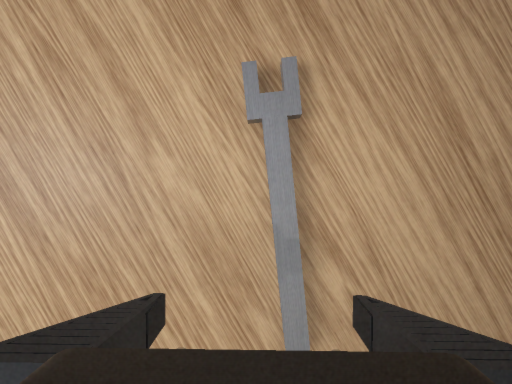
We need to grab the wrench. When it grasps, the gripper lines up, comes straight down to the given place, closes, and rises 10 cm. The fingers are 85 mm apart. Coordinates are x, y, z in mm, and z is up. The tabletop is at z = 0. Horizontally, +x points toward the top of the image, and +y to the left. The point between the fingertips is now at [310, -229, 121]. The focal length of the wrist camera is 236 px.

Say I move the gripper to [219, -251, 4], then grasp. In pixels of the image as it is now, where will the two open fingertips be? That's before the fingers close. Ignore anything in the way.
[237, 340] and [326, 341]

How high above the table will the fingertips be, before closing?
4 mm

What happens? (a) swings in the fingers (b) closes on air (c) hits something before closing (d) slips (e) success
a

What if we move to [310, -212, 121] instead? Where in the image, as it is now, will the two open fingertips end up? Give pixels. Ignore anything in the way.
[128, 308] and [314, 310]

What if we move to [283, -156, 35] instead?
[120, 286] and [222, 288]
